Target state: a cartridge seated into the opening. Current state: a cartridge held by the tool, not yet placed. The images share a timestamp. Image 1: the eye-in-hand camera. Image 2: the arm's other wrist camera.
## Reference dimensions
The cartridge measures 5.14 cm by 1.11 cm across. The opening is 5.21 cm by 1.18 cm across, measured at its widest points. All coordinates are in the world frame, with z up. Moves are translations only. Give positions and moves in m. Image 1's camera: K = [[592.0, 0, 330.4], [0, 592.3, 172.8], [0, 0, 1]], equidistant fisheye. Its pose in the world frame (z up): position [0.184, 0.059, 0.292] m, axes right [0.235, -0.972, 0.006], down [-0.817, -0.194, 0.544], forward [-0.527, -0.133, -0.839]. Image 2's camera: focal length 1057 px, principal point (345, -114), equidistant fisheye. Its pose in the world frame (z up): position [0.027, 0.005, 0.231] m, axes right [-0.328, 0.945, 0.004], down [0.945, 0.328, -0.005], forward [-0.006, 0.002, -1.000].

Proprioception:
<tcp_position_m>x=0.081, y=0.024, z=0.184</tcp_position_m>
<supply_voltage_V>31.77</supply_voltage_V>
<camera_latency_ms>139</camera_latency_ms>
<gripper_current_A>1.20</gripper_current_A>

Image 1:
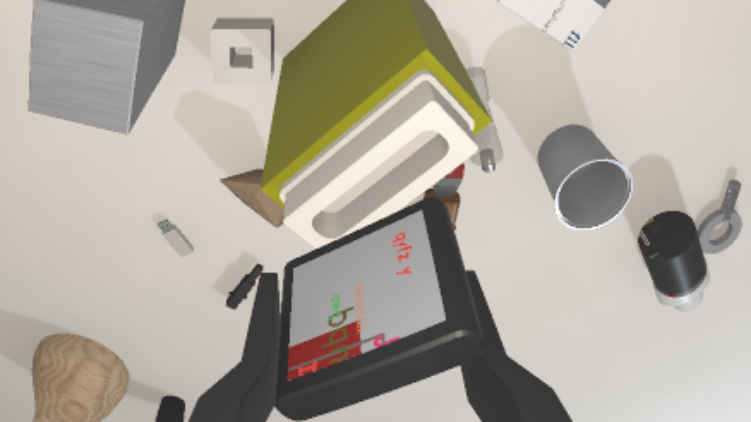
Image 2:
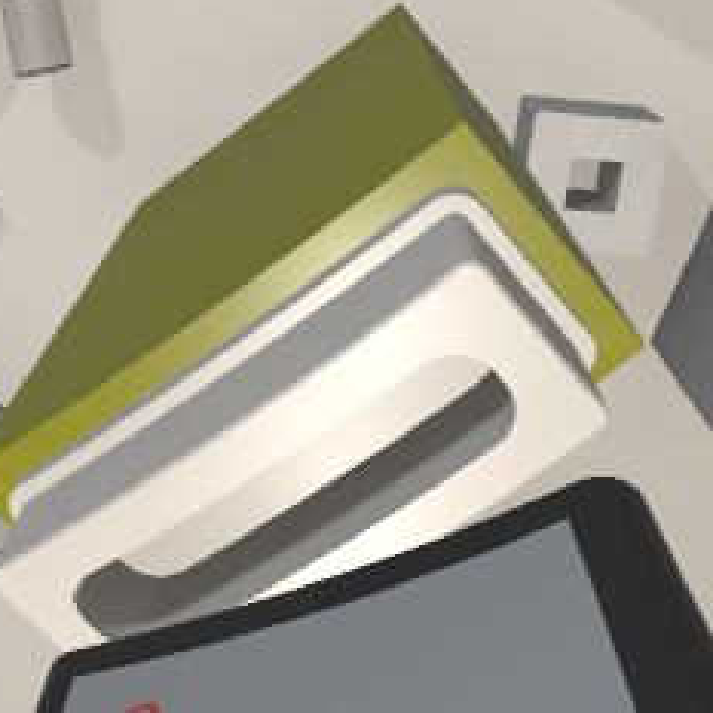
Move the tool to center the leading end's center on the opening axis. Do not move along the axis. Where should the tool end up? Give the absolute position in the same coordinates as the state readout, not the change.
x=0.086, y=0.020, z=0.184
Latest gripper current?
1.20 A
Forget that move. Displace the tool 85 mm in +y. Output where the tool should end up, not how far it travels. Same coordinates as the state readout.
x=0.081, y=0.109, z=0.184
